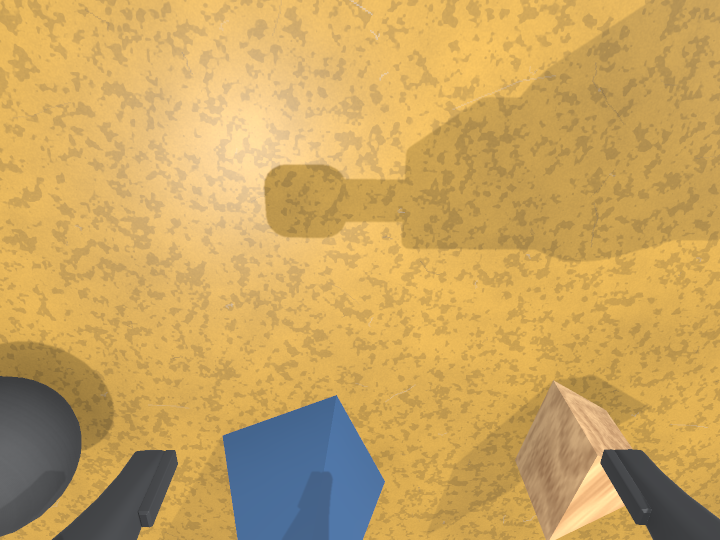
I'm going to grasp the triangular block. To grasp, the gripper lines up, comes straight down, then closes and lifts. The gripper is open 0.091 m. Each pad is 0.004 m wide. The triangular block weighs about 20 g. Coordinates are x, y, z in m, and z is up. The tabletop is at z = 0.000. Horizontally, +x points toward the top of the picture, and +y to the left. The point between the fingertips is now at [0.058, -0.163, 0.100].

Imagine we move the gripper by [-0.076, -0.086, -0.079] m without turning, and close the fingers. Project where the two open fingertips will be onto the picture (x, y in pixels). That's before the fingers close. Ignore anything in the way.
[468, 447] and [680, 447]

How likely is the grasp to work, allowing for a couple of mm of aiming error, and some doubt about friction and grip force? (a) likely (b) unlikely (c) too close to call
a
